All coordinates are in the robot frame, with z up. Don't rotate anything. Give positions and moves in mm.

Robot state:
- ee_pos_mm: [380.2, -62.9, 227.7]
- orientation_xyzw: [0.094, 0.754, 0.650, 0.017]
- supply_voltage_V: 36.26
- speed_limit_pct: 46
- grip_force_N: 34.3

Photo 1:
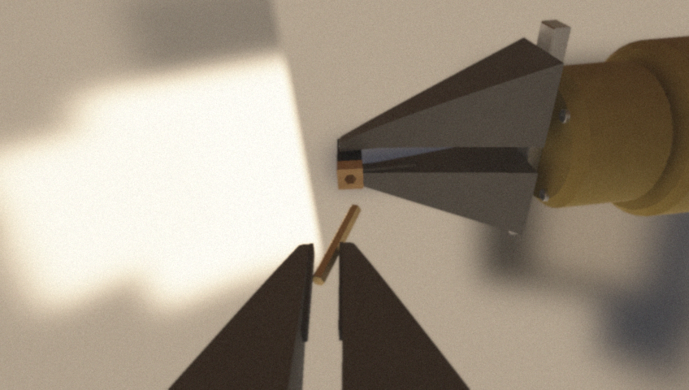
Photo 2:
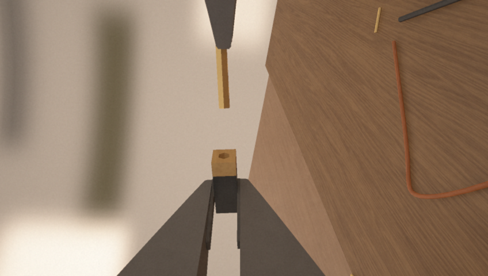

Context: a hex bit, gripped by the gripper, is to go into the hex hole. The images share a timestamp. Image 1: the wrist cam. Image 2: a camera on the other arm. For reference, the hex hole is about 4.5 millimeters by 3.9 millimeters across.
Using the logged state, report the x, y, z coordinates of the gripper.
[380.2, -62.9, 227.7]

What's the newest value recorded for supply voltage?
36.26 V
